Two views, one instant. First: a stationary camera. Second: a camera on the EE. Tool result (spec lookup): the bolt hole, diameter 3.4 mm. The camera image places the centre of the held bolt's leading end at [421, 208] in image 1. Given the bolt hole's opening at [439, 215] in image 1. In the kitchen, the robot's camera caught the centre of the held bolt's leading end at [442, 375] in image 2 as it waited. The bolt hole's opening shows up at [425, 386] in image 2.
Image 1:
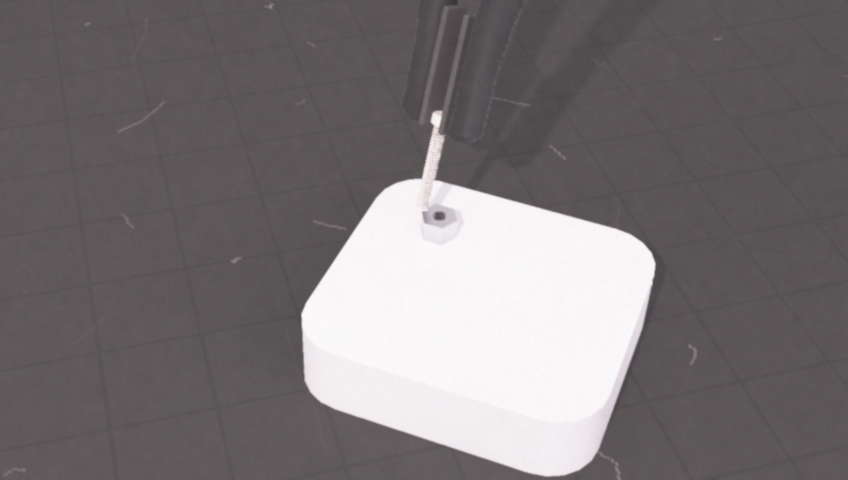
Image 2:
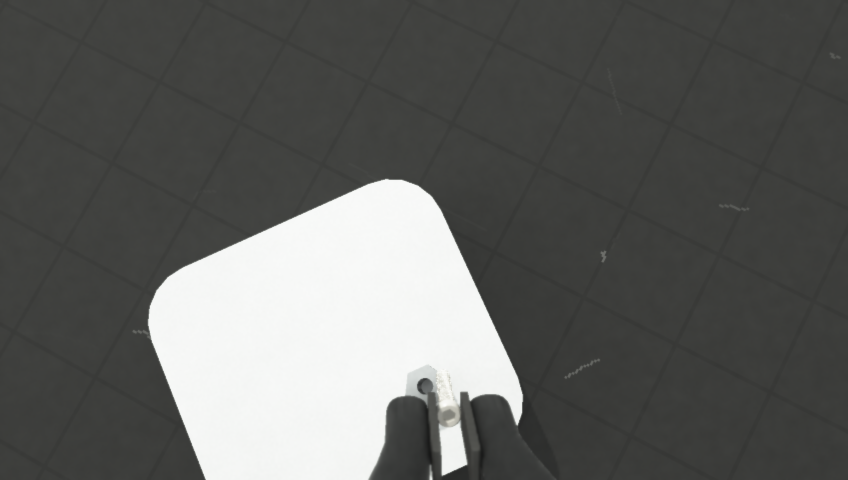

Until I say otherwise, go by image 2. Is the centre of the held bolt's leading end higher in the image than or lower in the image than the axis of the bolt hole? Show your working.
Tip at [442, 375], bolt hole at [425, 386]
Gap along the axis ≈ 1.2 mm
Pushed straight in, it lands at [443, 375]
Its miss has a component of 10.3 px toward the top of the picture
Scale that way ≈ 4.86 px/mm
Offset = 10.3 / 4.86 = 2.1 mm
Final answer: Higher

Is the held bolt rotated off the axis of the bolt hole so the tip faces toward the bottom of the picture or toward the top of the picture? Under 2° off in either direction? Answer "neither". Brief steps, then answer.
Tip at [442, 375]
20 mm back along its center line: [447, 408]
If it were straight, that would be at [438, 373]
The difference has a component of 35.0 px toward the bottom of the picture
At about 5.46 px/mm, that's 35.0 / 5.46 = 6.4 mm
Its rear end leans asin(6.4 / 20) = 19° that way, so its tip points toward the top of the picture
Final answer: Up

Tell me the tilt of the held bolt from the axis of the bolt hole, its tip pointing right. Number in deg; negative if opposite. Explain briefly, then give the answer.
Tip at [442, 375]
20 mm back along its center line: [447, 408]
If it were straight, that would be at [438, 373]
The difference has a component of 8.7 px right
At about 5.39 px/mm, that's 8.7 / 5.39 = 1.6 mm
Its rear end leans asin(1.6 / 20) = 5° that way, so its tip points left
Final answer: -5

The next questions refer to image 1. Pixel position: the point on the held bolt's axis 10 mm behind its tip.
[430, 169]

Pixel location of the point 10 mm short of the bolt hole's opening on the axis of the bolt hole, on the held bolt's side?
[441, 182]

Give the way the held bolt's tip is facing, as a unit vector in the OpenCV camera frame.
[-0.20, 0.89, 0.41]

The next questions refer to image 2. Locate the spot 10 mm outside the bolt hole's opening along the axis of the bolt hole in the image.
[422, 385]

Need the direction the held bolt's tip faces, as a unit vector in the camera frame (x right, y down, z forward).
[-0.02, -0.16, 0.99]

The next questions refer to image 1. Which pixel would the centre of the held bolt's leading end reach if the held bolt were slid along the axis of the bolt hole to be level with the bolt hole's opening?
[421, 212]
